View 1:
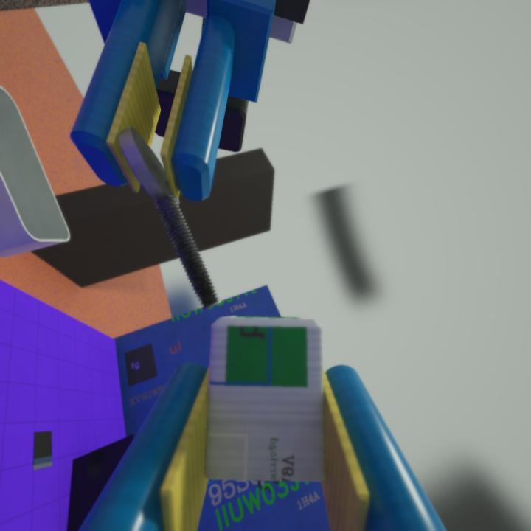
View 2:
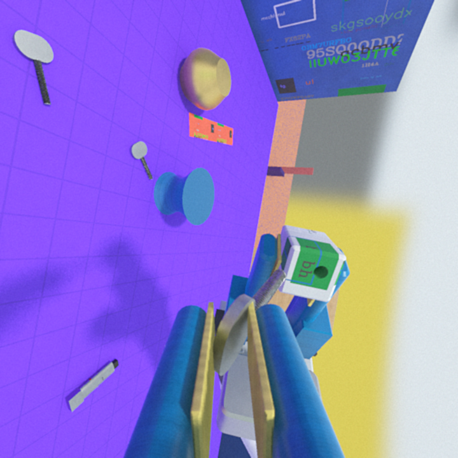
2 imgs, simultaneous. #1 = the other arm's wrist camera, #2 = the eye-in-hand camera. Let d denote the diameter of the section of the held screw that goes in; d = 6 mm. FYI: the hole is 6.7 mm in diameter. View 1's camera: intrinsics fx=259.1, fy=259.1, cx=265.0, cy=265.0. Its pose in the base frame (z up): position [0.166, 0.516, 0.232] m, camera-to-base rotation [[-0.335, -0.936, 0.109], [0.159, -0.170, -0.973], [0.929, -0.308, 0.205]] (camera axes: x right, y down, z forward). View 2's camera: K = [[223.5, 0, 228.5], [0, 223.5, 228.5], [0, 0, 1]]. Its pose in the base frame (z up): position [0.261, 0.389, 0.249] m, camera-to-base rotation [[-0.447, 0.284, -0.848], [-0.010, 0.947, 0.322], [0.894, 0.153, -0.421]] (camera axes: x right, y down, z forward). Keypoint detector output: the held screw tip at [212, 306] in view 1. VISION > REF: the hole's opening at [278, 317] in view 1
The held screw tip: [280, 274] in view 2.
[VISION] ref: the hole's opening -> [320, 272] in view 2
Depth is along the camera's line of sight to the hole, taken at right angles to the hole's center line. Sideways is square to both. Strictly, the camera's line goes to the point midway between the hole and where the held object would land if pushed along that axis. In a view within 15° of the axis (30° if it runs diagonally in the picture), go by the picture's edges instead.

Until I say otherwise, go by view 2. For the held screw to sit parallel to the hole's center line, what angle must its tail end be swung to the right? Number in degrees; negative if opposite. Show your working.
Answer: Tip at [280, 274]
50 mm back along its center line: [218, 352]
If it were straight, that would be at [302, 375]
The difference has a component of 73.3 px to the left
At about 3.57 px/mm, that's 73.3 / 3.57 = 20.5 mm
Its tail end leans asin(20.5 / 50) = 24° that way, so its tip points to the right
=> 24

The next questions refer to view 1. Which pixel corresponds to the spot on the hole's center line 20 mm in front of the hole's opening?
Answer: [278, 249]

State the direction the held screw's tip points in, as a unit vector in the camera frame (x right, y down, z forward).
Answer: [0.42, 0.90, -0.07]

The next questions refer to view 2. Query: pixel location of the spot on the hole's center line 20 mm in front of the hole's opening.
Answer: [335, 298]

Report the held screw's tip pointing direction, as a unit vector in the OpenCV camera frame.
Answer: [0.53, -0.28, 0.80]

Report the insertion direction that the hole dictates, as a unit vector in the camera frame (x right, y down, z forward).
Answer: [0.10, -0.32, 0.94]

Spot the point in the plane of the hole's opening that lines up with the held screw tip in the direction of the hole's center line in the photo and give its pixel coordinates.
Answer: [279, 271]

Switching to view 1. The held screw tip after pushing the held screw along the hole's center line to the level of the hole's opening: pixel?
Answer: [211, 316]

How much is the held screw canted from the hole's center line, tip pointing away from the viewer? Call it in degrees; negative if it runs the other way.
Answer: 4

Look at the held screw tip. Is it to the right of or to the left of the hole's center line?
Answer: Left

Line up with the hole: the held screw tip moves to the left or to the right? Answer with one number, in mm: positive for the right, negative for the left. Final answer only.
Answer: 18.7
